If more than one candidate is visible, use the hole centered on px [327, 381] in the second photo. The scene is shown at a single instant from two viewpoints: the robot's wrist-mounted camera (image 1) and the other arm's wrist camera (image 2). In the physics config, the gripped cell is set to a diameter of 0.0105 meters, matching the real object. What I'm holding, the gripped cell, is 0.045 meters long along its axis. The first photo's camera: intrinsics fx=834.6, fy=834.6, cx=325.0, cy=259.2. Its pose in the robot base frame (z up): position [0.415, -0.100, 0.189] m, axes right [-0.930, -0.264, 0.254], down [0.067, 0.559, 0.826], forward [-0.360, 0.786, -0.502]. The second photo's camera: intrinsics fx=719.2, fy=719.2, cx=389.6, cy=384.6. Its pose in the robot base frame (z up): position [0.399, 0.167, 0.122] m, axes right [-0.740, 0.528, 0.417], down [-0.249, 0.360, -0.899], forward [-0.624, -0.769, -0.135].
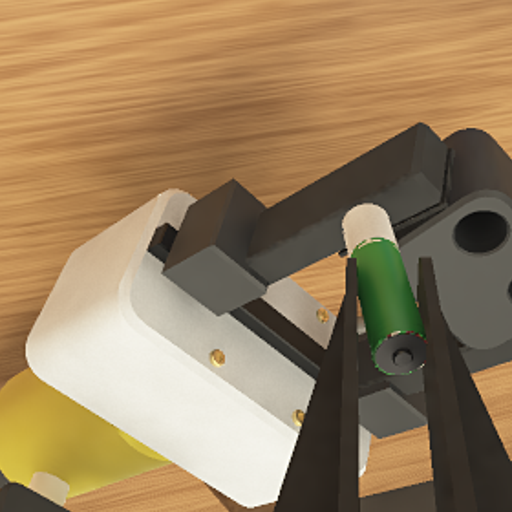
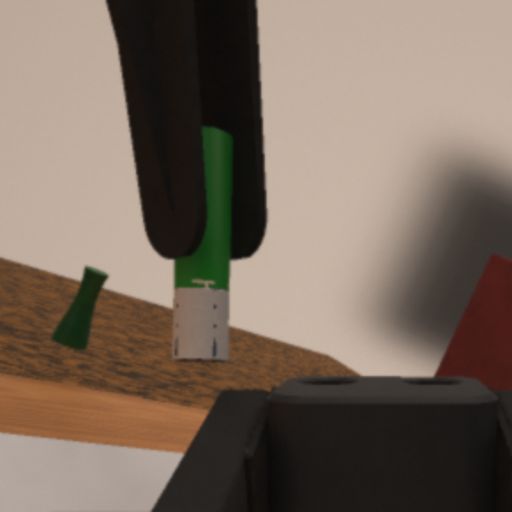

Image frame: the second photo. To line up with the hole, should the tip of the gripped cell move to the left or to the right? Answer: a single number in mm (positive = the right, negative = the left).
25.6

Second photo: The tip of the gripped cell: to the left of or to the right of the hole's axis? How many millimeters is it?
left, 25.6 mm

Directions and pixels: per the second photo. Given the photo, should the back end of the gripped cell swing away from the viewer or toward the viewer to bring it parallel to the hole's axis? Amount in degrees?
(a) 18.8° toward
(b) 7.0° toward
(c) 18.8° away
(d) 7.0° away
b

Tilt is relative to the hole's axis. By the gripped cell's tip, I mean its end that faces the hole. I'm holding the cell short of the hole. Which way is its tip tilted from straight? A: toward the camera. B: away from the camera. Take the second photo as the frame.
A

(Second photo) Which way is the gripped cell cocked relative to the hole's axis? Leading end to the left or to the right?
left

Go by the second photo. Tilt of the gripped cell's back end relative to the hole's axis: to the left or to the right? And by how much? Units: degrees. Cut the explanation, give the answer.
right, 2.2°

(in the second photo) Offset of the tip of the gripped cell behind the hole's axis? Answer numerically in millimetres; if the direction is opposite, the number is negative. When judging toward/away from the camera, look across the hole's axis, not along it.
-11.8

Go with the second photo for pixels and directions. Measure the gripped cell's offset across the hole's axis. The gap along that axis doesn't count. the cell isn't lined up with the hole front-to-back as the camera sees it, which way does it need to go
back, away from the camera
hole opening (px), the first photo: (481, 234)
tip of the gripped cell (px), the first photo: (365, 223)
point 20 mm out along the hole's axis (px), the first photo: (494, 290)
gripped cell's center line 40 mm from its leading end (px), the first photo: (397, 340)
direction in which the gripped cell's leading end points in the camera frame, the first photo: [-0.11, -0.57, 0.82]
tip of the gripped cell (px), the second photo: (200, 361)
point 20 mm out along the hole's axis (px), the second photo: (327, 287)
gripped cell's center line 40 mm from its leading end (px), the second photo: (204, 155)
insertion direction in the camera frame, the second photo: [0.00, 0.99, 0.12]
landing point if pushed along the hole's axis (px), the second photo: (201, 390)
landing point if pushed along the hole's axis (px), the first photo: (364, 208)
